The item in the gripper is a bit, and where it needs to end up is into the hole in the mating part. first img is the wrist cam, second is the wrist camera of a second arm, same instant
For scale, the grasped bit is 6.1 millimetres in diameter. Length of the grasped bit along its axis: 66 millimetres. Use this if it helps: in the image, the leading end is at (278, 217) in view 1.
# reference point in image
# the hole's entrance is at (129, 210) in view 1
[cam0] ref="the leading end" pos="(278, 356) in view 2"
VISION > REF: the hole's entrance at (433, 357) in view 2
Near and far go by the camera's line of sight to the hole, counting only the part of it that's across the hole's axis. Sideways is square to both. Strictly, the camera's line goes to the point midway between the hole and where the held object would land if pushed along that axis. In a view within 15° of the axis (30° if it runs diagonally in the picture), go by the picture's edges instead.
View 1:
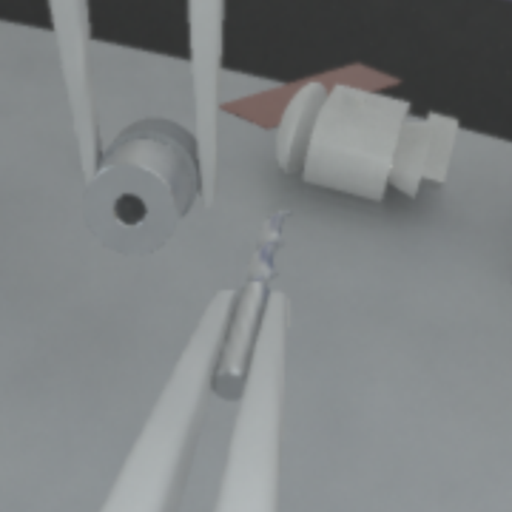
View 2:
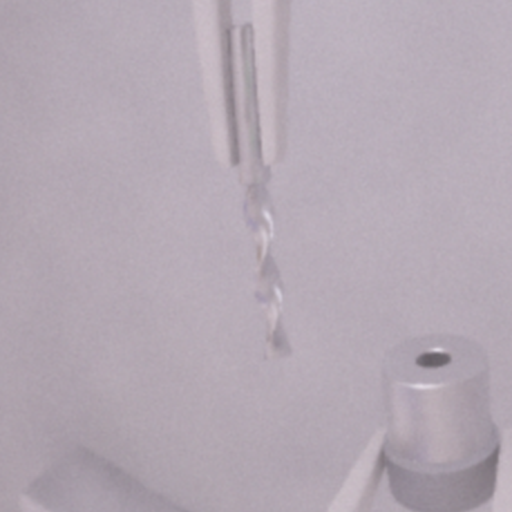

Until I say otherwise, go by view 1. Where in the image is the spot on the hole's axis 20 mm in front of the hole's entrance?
(107, 247)
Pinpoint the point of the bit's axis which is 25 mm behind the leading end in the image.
(263, 267)
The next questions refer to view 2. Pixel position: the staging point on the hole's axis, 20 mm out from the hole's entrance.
(425, 262)
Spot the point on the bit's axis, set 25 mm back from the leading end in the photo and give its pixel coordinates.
(262, 240)
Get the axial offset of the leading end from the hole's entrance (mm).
0
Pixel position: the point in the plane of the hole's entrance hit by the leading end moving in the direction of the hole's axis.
(278, 357)
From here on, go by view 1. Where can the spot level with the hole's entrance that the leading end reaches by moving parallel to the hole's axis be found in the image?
(278, 216)
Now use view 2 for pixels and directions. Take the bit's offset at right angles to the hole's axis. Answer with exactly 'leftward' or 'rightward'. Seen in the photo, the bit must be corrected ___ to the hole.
rightward
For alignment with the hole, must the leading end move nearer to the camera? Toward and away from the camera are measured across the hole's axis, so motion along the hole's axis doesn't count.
Yes
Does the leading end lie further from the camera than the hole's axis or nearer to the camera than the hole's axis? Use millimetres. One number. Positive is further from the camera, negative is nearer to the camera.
+11
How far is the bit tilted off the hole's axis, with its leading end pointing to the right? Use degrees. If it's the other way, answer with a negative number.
-2
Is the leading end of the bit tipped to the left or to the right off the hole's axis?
Left
